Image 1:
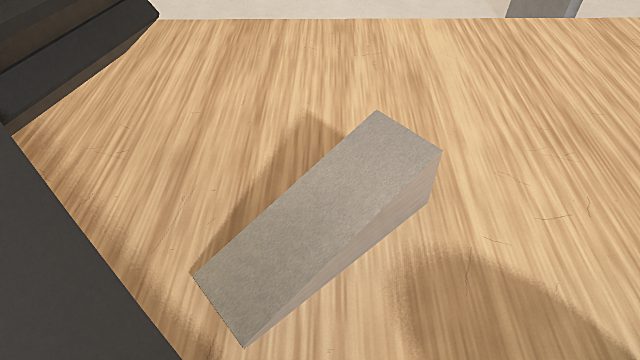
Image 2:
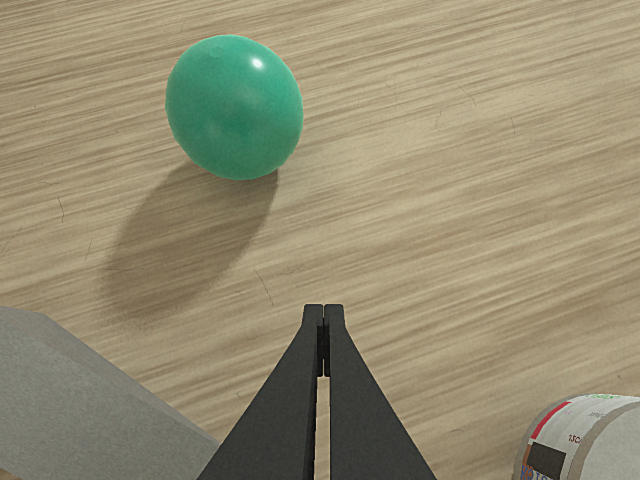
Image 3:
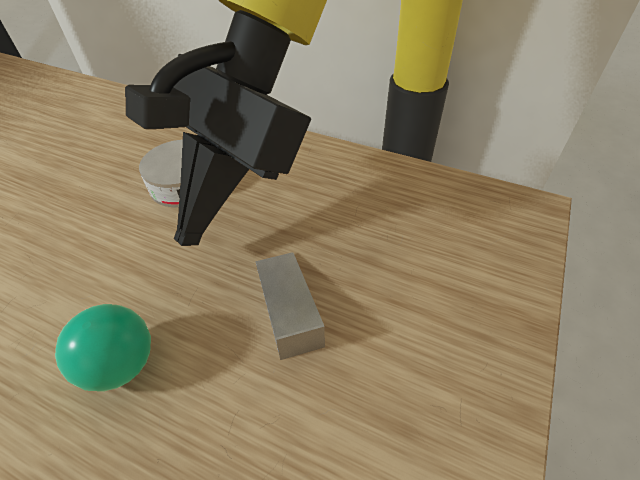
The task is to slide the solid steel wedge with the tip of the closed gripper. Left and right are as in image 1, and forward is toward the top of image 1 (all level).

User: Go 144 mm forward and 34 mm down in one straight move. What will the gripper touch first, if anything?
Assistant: The solid steel wedge
